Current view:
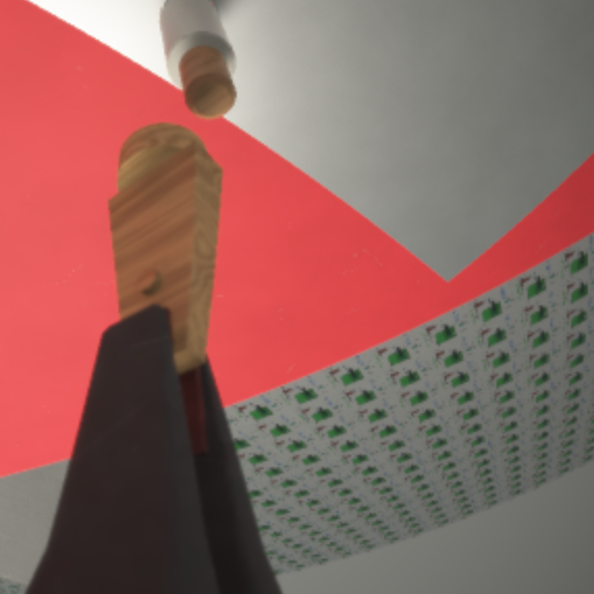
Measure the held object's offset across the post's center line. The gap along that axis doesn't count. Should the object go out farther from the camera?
No
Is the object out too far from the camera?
Yes
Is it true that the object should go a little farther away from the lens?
No
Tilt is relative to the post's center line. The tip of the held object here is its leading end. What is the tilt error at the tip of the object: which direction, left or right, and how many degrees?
Right, 3°
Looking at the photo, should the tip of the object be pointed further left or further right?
It should be pointed further left.
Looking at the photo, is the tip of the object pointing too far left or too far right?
It's pointing too far right.
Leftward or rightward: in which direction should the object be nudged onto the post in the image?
Rightward
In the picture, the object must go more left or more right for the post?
More right
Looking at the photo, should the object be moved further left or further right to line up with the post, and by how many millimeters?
Further right, 15.2 mm
